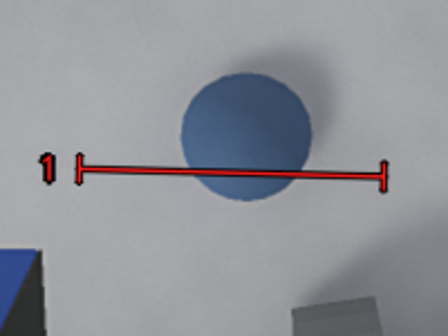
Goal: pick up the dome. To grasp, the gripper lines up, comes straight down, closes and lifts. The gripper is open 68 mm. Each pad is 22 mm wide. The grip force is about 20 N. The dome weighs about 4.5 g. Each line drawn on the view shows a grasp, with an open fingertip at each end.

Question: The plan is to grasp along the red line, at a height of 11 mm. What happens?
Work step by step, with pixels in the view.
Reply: Open fingertips: [79, 168] and [384, 176]
Way in: clear.
The fingers overlap it by 4 mm from their tips.
They meet a corner or a slope.
That's too steep for friction to hold.
Answer: It slips out of the fingers as they lift.
